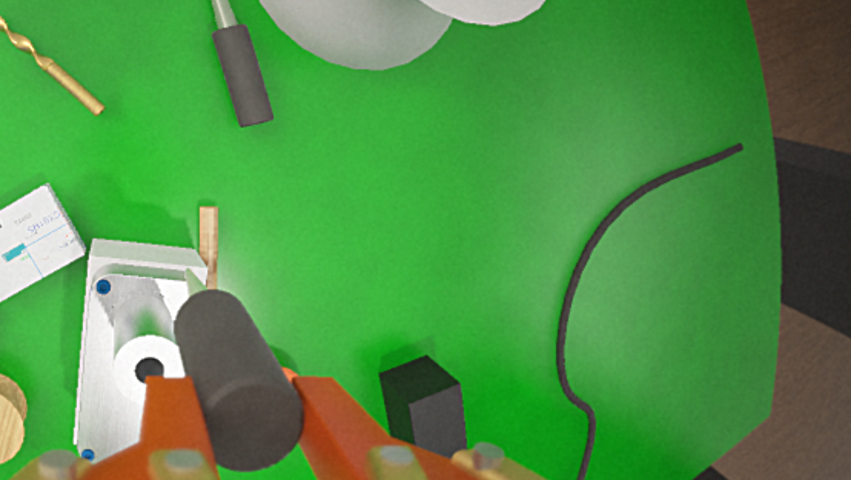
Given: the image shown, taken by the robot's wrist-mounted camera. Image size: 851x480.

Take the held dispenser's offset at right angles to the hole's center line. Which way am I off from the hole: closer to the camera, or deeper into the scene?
Closer to the camera.
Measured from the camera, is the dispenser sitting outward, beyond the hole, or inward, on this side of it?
Inward
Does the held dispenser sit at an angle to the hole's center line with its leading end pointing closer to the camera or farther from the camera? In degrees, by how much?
2 degrees closer
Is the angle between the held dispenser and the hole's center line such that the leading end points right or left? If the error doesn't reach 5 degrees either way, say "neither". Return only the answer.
neither
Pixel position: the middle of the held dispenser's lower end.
(188, 271)
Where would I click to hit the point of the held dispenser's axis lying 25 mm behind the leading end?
(197, 294)
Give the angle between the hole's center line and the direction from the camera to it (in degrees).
23
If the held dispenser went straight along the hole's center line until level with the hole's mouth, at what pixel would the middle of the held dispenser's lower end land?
(187, 270)
